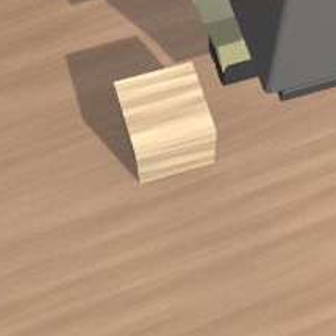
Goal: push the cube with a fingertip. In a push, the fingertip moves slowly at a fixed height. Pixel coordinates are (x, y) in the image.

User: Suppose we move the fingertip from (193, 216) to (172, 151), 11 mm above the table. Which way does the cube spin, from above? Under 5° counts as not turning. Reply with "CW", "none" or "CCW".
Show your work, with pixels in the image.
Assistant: In the image, it goes mostly up.
The center of mass is at (165, 123). Projected to the push's height, it's at (165, 128).
The push's line passes through the center of mass.
Pushing up, through the center of mass, slides it with almost no turn.
Answer: none
